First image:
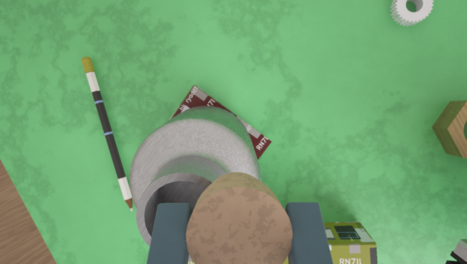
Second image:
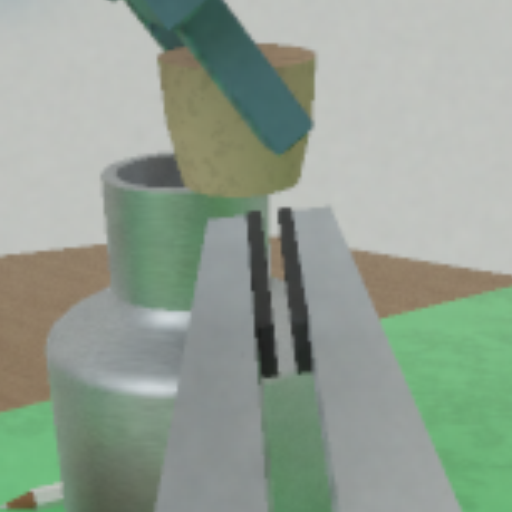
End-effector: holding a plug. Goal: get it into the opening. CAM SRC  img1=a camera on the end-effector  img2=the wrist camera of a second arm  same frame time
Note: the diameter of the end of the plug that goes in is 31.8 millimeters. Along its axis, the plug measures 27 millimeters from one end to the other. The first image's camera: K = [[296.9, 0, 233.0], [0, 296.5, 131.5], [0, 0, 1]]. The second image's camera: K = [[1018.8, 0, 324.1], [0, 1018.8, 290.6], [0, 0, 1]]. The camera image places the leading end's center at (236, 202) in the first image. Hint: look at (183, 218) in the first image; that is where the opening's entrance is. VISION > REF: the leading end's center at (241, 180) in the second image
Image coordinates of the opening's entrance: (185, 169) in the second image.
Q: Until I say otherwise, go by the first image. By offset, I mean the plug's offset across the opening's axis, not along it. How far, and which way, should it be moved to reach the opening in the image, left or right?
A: 20 mm left
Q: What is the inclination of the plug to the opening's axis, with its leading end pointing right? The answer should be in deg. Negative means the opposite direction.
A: -1
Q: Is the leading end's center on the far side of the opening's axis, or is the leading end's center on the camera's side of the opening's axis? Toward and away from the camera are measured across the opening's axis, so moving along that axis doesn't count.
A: Camera's side
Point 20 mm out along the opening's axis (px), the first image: (174, 244)
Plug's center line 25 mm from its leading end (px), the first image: (239, 234)
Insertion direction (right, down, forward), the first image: [-0.01, -0.17, 0.98]
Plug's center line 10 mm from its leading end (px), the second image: (240, 135)
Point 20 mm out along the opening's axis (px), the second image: (179, 85)
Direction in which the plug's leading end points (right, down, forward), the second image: [0.00, 0.93, 0.38]
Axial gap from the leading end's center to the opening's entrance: 2 mm
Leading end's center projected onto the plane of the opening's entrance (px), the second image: (242, 189)
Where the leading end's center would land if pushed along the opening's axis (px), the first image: (236, 200)
